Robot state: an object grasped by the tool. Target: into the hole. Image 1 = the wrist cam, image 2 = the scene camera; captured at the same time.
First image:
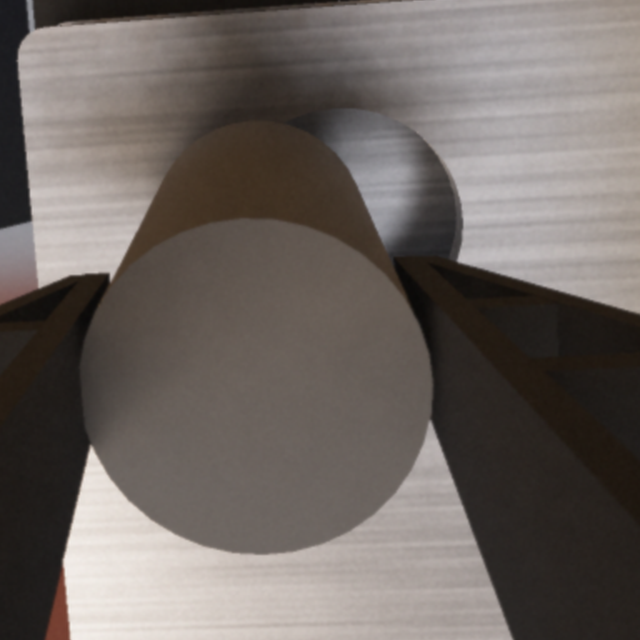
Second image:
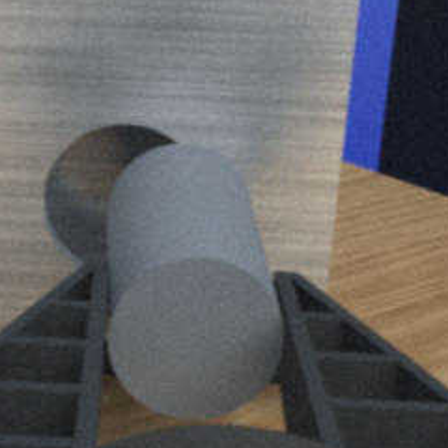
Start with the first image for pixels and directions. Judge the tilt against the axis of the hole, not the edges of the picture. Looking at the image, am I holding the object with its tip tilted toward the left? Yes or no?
No

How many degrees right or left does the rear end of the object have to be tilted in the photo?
1.6° right.

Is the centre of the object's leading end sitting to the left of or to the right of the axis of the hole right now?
left

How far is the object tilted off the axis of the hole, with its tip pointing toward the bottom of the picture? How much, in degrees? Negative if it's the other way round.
-0.1

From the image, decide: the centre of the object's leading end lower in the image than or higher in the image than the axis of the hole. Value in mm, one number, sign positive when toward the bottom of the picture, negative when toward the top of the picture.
-0.4

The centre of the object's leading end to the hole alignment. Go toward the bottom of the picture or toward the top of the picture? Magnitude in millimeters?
0.4 mm down
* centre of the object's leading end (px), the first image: (258, 225)
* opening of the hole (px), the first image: (340, 228)
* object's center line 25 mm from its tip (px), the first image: (256, 268)
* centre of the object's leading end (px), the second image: (179, 213)
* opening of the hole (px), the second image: (124, 204)
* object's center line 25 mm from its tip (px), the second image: (184, 254)
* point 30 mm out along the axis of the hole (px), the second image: (121, 253)
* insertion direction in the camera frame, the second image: [0.06, -0.43, 0.90]
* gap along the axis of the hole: 0.6 mm
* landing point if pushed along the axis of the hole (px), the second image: (179, 212)
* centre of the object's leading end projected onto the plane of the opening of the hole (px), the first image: (257, 224)
